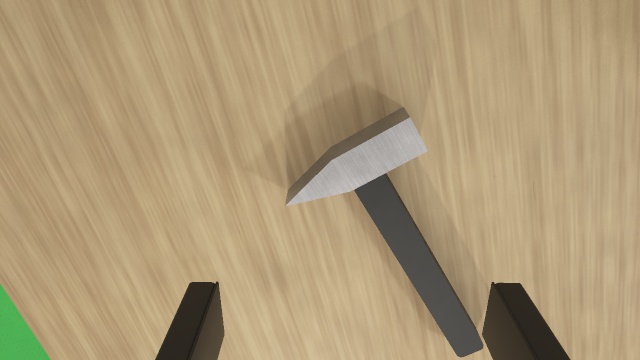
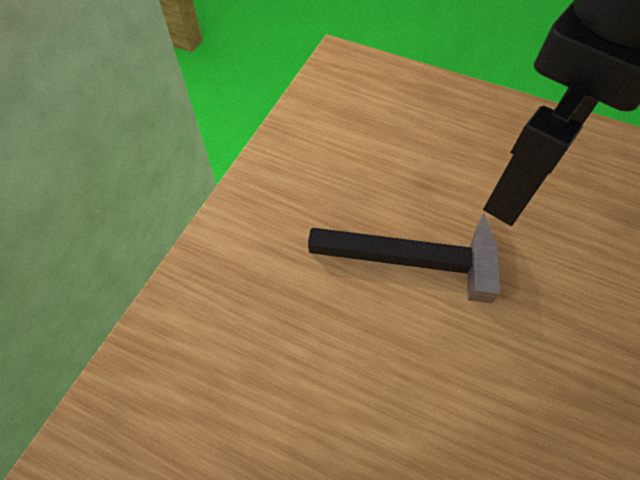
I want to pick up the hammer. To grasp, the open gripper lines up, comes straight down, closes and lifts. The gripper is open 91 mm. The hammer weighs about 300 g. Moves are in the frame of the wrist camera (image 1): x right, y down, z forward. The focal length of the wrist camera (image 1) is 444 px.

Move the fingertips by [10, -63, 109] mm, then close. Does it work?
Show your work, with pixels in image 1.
Open fingertips: [279, 147] and [434, 147]
Their height above the table: 9 mm
Way in: clear.
The fingers overlap it by 13 mm from their tips.
Width at the pads: 57 mm
Once gripped, the pads press on it head-on.
Weight: about 300 g
Center of mass: [368, 170], 13 mm horizontally from the middle of where it's gripped
The pads can hold that.
Answer: Yes.
